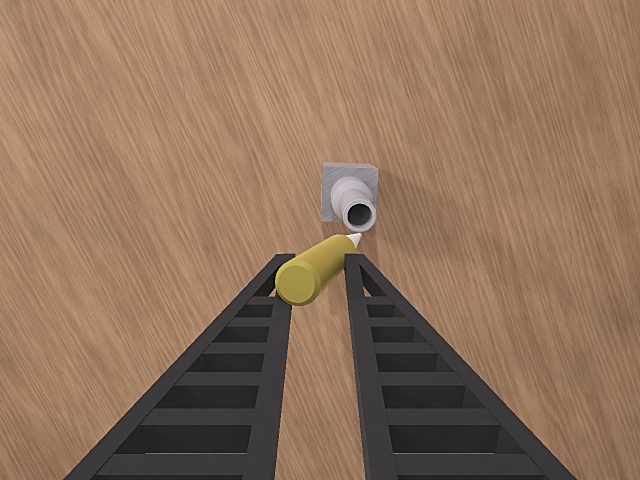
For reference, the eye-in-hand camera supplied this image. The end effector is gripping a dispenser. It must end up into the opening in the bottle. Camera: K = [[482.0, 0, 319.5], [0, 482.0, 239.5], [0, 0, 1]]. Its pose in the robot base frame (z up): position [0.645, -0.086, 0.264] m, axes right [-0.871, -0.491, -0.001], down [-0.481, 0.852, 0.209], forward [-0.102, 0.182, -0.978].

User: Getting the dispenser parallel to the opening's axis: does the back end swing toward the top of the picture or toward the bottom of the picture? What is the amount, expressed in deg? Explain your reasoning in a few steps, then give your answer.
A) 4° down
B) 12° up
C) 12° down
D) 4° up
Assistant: Tip at [359, 235]
50 mm back along its center line: [332, 256]
If it were straight, that would be at [373, 270]
The difference has a component of 13.6 px toward the top of the picture
At about 3.46 px/mm, that's 13.6 / 3.46 = 3.9 mm
Its back end leans asin(3.9 / 50) = 4° that way, so its tip points toward the bottom of the picture
So: A

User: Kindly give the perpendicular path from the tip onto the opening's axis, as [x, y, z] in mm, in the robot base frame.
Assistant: [1.9, -5.3, 0.0]

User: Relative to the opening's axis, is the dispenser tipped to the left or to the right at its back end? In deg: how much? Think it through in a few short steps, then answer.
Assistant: Tip at [359, 235]
50 mm back along its center line: [332, 256]
If it were straight, that would be at [373, 270]
The difference has a component of 40.9 px to the left
At about 3.58 px/mm, that's 40.9 / 3.58 = 11.4 mm
Its back end leans asin(11.4 / 50) = 13° that way, so its tip points to the right
So: 13° left

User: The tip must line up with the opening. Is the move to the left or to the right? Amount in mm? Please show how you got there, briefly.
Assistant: Tip at [359, 235], opening at [359, 216]
Gap along the axis ≈ 11.7 mm
Pushed straight in, it lands at [357, 229]
Its miss has a component of 2.4 px to the left
Scale that way ≈ 2.48 px/mm
Offset = 2.4 / 2.48 = 1.0 mm
So: 1.0 mm right

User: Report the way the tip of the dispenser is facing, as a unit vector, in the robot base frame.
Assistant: [-0.24, -0.04, -0.97]

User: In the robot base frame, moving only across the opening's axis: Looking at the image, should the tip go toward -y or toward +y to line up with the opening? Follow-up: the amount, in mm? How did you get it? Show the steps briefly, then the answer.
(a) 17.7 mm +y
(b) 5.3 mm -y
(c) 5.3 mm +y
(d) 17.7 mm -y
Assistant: Move to the right ≈ 1.0 mm, along [-0.87, -0.49, 0.00]
Move toward the bottom of the picture ≈ -5.5 mm, along [-0.49, 0.87, 0.00]
y: 1.0 × -0.49 + -5.5 × 0.87 = -5.3 mm
So: b

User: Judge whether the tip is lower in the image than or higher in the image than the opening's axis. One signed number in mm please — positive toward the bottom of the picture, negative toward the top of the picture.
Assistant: 5.5

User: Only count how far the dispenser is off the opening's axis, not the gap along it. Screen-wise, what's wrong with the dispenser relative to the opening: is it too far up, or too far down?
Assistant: It's too far down on the screen.
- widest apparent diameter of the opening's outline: 25 px
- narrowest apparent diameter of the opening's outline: 24 px
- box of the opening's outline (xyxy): [347, 203, 372, 228]
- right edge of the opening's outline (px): [372, 216]
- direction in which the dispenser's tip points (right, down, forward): [0.23, -0.13, 0.97]
